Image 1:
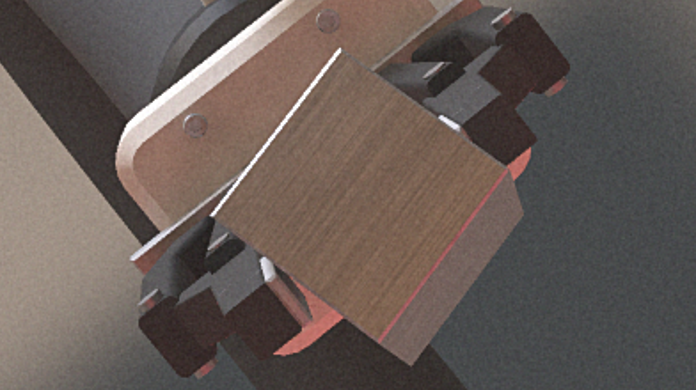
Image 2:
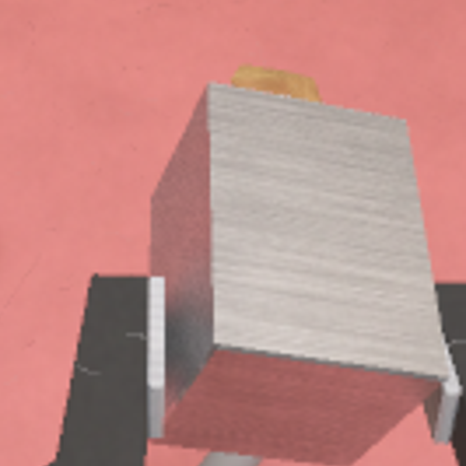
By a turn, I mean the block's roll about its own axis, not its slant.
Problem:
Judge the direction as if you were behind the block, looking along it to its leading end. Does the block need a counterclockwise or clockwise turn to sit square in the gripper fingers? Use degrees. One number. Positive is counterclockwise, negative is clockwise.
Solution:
15
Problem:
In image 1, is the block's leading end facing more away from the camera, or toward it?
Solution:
toward
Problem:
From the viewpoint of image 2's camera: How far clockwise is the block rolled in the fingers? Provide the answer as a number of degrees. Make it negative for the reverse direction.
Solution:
15
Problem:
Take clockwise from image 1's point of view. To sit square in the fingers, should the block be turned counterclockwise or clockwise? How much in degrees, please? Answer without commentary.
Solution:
clockwise, 15°
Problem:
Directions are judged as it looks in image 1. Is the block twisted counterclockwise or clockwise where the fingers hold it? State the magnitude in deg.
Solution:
counterclockwise, 15°
